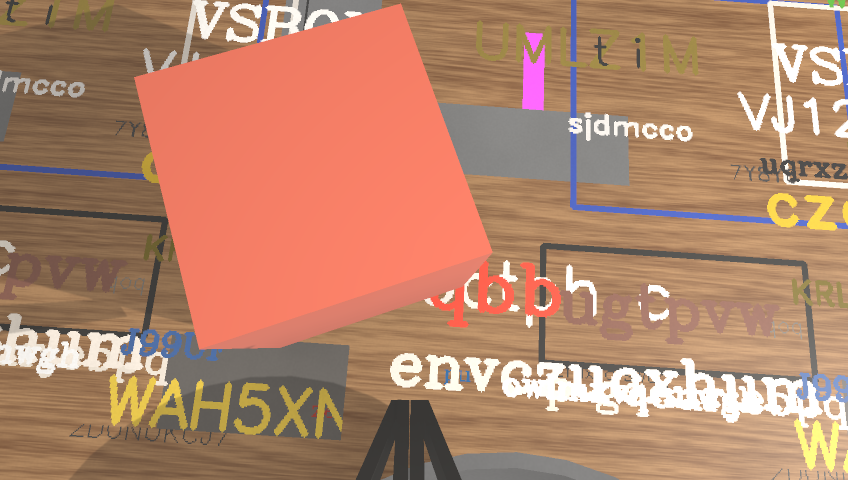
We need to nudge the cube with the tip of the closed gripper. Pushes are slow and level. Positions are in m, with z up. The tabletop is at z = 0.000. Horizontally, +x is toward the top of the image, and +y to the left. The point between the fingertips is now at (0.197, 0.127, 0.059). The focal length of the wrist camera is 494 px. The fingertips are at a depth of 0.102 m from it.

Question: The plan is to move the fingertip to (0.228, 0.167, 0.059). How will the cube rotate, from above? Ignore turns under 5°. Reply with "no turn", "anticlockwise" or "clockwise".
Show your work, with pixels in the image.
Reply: The push goes from (409, 408) to (228, 260).
In the image, it goes mostly left.
The center of mass is at (331, 202). Projected to the push's height, it's at (311, 168).
The push's line passes below the center of mass.
Pushing left, below the center of mass, turns it clockwise.
Answer: clockwise
